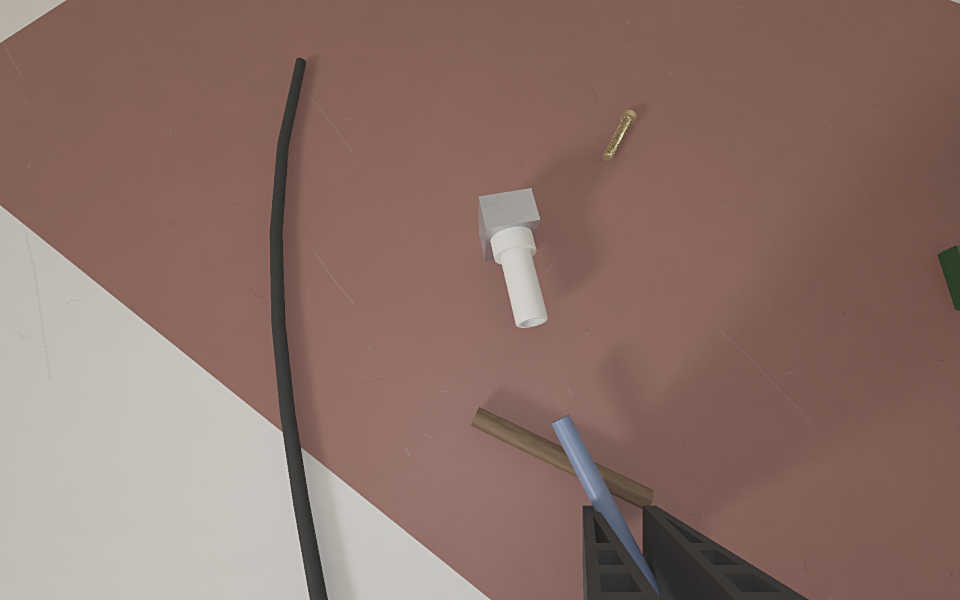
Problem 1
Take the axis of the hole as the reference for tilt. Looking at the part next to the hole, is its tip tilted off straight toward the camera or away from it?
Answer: Its tip is tilted off toward the camera.
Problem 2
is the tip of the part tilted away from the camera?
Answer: no
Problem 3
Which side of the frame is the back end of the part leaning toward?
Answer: Right
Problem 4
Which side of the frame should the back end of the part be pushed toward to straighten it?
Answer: Left
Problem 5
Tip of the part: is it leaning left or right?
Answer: Left.
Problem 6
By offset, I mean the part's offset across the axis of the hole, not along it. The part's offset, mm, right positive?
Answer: 1 mm
